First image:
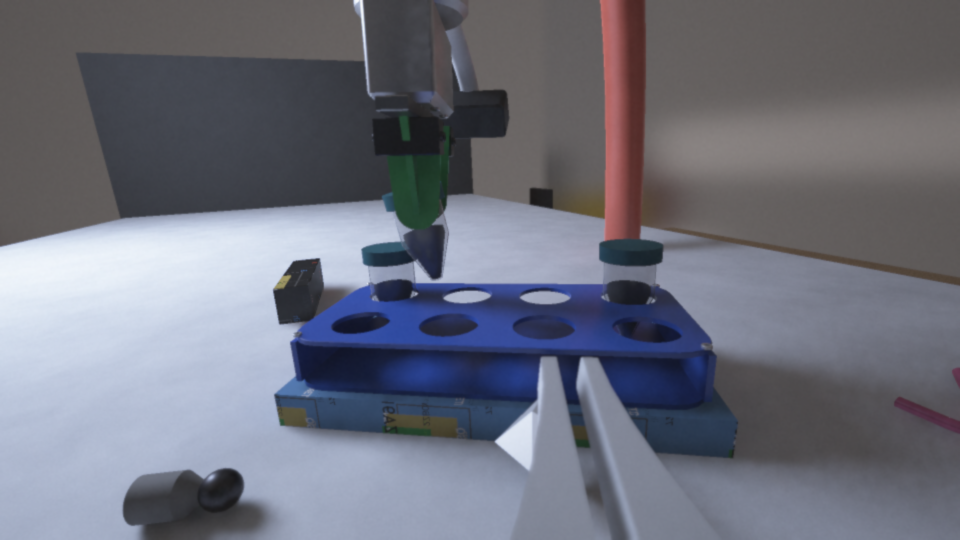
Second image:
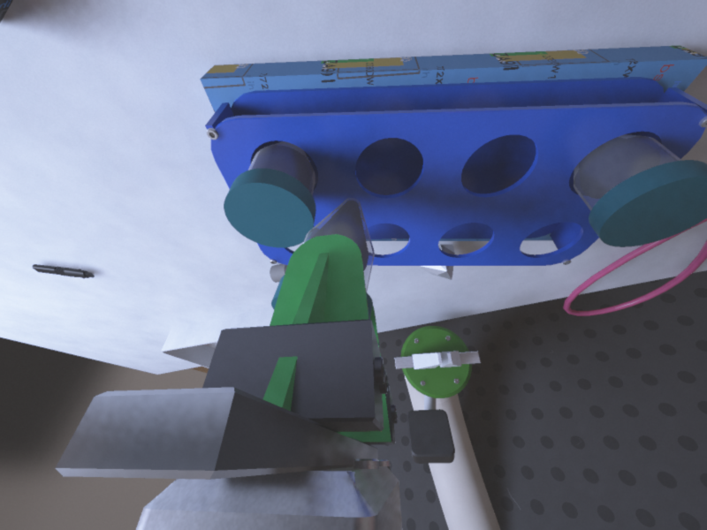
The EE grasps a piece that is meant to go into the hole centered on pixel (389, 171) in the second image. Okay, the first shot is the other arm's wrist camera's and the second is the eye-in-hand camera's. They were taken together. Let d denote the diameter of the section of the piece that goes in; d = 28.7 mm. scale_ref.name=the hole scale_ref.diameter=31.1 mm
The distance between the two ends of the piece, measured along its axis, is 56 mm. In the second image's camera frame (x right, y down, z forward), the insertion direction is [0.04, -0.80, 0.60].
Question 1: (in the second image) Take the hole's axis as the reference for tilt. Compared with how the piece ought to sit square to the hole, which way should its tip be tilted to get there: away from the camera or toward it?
Away from the camera
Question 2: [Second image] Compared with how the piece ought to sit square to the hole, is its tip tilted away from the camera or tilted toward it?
Toward it
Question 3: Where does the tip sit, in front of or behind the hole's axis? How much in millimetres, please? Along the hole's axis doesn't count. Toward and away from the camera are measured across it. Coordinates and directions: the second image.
7.8 mm behind
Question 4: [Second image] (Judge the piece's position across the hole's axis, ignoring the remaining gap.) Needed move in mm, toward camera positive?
7.8 mm
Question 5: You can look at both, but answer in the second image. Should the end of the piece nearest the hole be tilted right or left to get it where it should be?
left
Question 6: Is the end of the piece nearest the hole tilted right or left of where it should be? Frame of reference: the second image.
right
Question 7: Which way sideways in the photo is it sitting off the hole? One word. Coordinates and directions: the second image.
left
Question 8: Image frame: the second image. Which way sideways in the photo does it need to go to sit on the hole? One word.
right
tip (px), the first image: (436, 278)
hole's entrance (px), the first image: (467, 294)
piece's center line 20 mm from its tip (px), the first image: (428, 247)
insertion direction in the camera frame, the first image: [0.04, 0.97, 0.26]
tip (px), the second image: (352, 203)
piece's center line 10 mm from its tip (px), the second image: (348, 220)
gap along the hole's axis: 12.6 mm
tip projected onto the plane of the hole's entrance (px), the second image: (353, 186)
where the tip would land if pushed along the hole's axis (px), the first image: (438, 298)
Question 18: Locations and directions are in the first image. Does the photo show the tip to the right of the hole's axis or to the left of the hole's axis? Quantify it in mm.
18.0 mm left
